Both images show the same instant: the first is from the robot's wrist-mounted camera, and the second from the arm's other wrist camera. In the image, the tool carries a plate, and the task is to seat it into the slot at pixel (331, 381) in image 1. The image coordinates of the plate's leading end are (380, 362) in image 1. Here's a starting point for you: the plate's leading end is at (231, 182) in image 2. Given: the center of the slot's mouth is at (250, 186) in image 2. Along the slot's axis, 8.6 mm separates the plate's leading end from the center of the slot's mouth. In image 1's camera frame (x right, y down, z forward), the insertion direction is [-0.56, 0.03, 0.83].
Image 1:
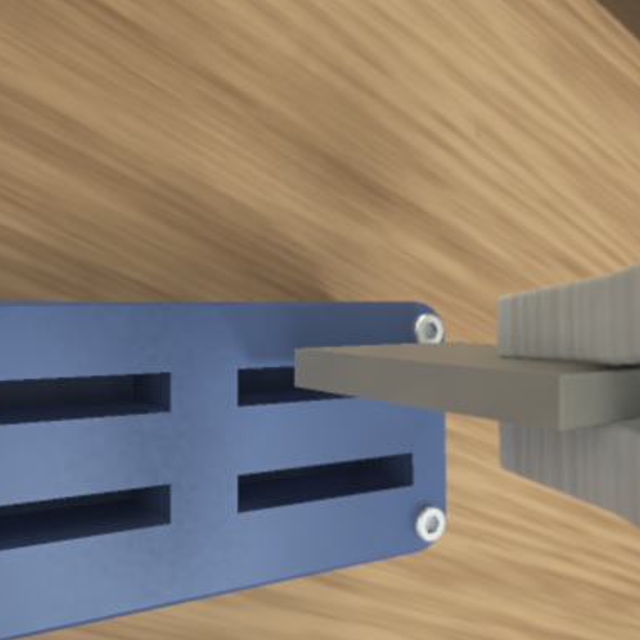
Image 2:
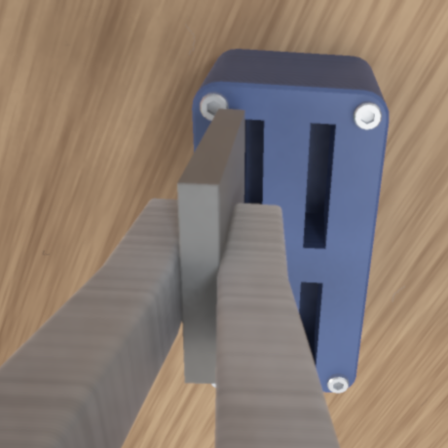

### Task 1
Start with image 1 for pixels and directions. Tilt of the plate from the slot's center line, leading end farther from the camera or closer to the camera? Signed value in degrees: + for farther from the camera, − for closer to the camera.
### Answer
-5.9
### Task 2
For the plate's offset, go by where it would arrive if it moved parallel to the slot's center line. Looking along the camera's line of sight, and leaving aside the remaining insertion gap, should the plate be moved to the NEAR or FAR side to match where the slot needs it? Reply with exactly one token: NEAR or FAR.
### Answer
NEAR
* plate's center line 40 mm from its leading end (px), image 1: (578, 383)
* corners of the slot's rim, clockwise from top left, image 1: (237, 368), (412, 360), (412, 393), (237, 406)
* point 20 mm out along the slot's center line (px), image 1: (396, 391)
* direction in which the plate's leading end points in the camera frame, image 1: [-0.64, 0.01, 0.77]
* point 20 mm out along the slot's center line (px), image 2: (242, 224)
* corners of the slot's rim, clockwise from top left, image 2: (238, 118), (264, 120), (261, 246), (238, 245)
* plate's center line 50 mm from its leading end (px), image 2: (201, 289)
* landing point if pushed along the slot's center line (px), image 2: (235, 168)
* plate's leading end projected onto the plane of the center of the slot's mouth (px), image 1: (354, 359)
